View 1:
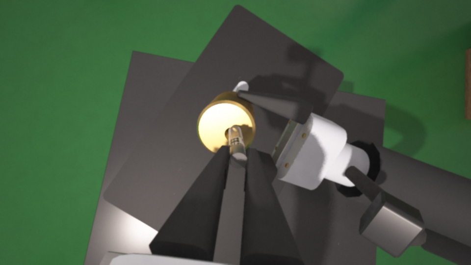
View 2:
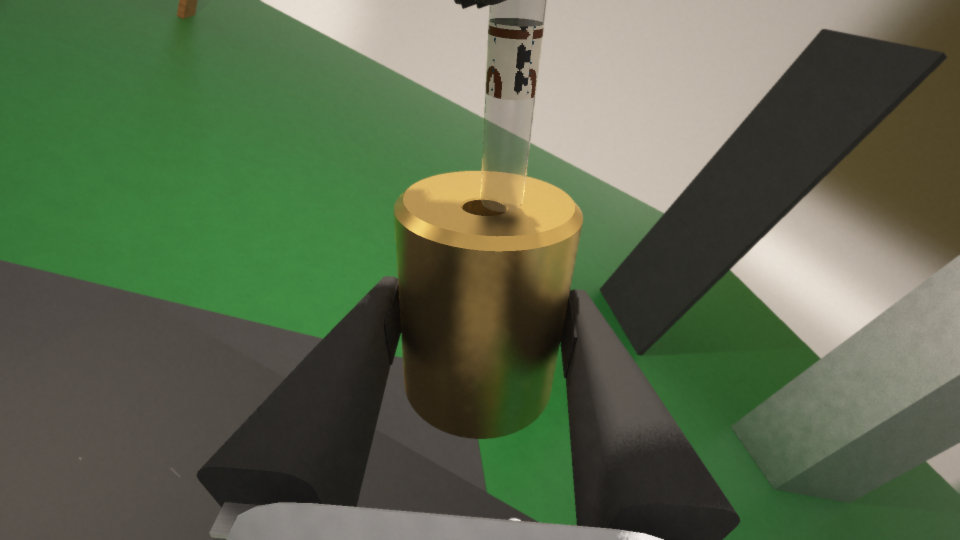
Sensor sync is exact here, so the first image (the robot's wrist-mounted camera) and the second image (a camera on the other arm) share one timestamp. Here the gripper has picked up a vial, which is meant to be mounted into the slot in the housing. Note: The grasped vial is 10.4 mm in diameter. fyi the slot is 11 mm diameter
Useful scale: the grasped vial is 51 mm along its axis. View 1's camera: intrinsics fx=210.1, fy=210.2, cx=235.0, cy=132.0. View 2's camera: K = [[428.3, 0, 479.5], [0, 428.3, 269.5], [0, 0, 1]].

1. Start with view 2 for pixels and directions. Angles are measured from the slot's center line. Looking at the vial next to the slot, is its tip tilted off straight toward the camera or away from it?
Its tip is tilted off away from the camera.
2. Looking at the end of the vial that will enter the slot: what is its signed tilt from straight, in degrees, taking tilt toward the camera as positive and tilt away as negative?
-7°
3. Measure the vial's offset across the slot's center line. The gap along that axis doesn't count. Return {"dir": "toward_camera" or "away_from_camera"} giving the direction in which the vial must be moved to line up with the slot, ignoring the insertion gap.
{"dir": "away_from_camera"}
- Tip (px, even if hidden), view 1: (234, 131)
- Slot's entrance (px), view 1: (231, 134)
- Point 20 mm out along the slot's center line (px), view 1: (229, 142)
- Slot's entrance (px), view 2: (484, 206)
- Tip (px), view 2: (501, 202)
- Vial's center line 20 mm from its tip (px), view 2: (508, 119)
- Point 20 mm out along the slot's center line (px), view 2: (489, 123)
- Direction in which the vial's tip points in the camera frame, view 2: [-0.04, 0.79, 0.61]
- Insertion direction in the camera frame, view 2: [-0.05, 0.86, 0.51]
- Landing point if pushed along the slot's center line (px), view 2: (500, 209)
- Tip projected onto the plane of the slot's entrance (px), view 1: (234, 130)
